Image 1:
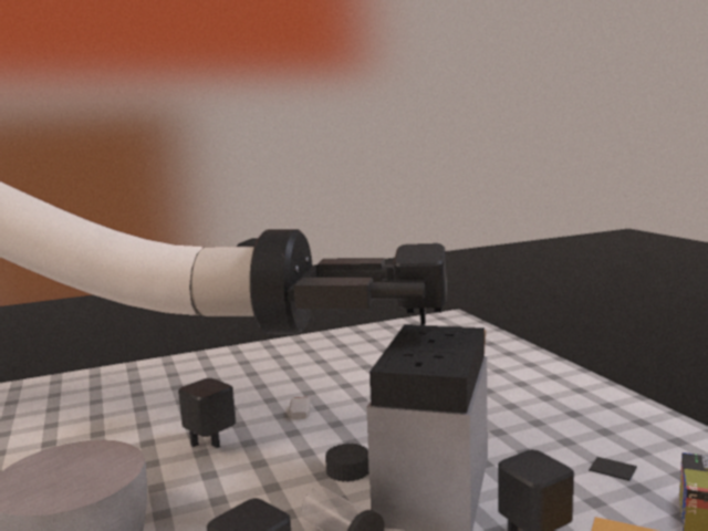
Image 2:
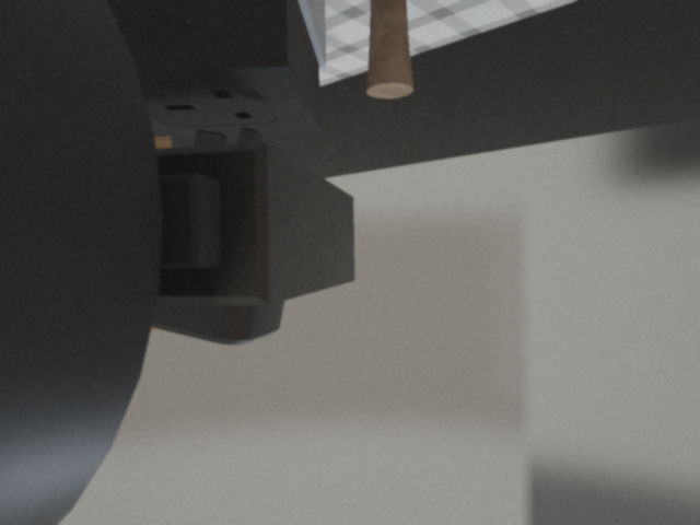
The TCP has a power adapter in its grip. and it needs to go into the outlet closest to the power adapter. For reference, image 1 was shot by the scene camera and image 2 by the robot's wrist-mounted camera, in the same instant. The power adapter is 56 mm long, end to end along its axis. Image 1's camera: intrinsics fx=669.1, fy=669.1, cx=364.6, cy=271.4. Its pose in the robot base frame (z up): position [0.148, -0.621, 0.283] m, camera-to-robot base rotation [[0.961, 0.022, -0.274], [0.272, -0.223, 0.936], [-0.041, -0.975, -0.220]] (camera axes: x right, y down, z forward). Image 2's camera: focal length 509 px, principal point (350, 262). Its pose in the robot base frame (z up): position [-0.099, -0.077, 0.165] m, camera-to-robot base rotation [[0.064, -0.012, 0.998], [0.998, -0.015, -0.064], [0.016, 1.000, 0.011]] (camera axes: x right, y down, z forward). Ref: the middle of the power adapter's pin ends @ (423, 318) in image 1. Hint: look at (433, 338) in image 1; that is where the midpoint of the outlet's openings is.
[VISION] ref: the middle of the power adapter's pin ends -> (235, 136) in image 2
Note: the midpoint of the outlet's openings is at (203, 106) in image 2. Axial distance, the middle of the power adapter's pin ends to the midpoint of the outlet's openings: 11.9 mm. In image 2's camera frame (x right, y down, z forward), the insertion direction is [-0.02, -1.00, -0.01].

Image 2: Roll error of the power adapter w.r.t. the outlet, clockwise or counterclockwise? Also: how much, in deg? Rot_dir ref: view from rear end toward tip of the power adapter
counterclockwise, 7.0 deg

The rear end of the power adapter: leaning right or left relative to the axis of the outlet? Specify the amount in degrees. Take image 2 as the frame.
left, 11.5 deg

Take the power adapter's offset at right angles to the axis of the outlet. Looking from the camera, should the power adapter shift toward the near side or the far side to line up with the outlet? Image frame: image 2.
Far side

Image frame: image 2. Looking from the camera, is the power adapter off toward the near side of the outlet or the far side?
Near side

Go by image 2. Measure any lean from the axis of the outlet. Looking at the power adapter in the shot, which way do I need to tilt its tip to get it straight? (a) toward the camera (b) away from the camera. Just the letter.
b

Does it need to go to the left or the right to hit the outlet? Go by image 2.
left

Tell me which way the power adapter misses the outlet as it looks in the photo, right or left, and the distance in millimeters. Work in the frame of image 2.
Right, 9 millimeters
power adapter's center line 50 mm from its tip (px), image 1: (419, 260)
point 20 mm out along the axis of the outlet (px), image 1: (432, 313)
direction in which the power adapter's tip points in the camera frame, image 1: [0.10, 0.91, 0.41]
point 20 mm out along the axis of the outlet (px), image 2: (204, 170)
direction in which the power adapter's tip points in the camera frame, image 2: [0.19, -0.98, -0.02]
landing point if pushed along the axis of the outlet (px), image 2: (234, 95)
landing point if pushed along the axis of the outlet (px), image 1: (424, 332)

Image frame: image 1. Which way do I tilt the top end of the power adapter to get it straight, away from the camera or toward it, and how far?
Away from the camera, 11.8 degrees

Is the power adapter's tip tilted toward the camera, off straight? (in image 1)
No.
